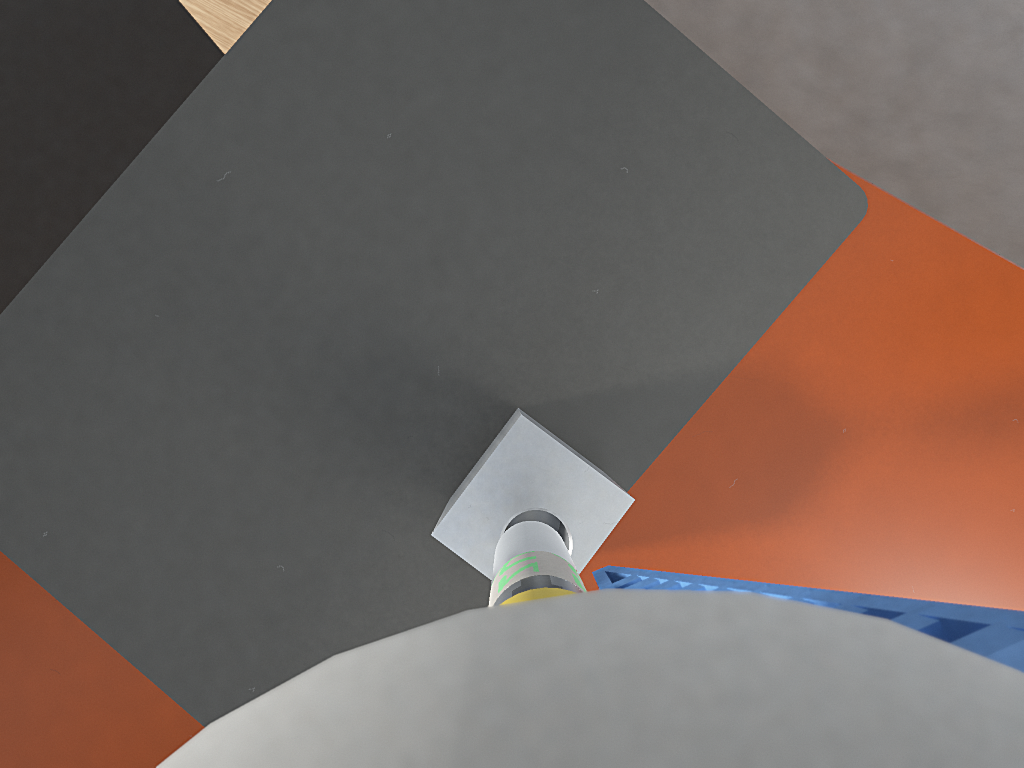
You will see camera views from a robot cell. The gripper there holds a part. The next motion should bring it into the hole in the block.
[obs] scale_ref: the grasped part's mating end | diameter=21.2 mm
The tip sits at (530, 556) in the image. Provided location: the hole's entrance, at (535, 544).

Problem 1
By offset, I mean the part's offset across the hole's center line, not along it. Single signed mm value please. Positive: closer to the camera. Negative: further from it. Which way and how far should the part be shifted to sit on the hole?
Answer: -5.6
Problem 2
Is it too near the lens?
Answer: Yes
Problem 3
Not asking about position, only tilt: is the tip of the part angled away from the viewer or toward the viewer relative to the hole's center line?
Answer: away
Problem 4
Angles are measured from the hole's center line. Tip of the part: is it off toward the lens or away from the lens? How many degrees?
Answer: Away from the lens, 4°
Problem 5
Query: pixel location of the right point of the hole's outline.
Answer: (569, 539)
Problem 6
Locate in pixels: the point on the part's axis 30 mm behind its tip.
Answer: (535, 586)
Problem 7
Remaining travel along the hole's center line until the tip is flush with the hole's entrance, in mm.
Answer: 31.4 mm
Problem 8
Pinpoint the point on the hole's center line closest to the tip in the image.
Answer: (541, 574)
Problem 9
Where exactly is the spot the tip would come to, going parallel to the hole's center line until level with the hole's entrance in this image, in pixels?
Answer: (527, 529)
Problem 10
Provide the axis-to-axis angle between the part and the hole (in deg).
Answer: 4°
